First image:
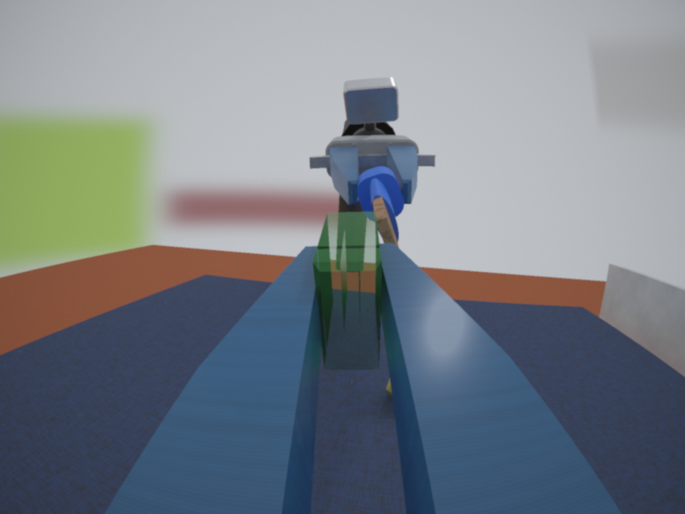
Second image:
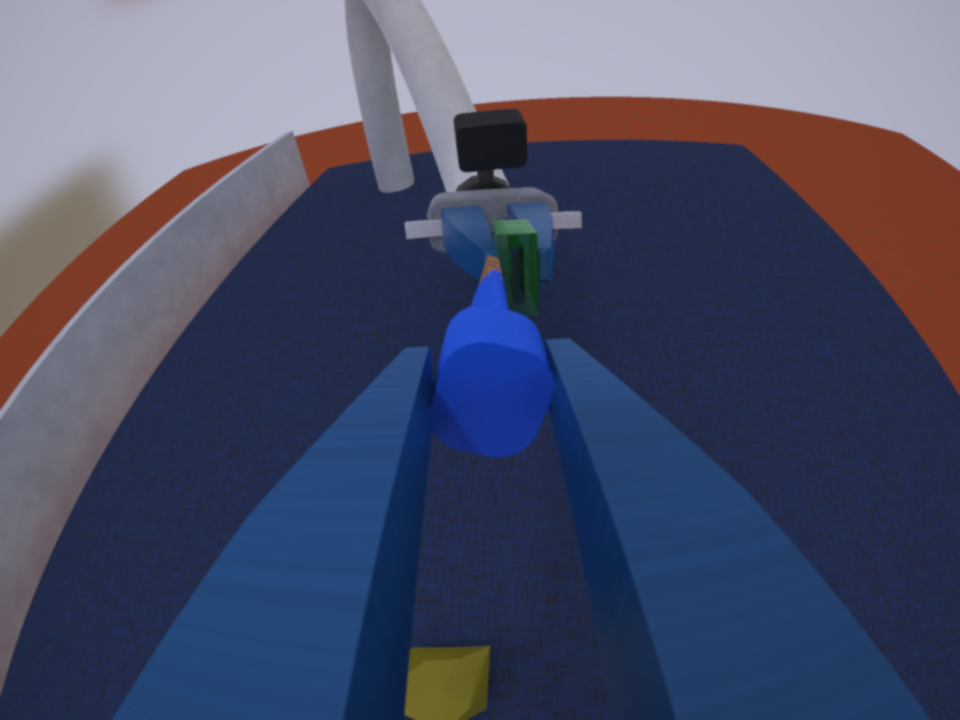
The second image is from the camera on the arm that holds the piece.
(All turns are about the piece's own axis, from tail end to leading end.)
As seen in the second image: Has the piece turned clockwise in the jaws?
yes

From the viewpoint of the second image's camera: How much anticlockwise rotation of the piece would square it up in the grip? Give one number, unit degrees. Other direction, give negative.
+19
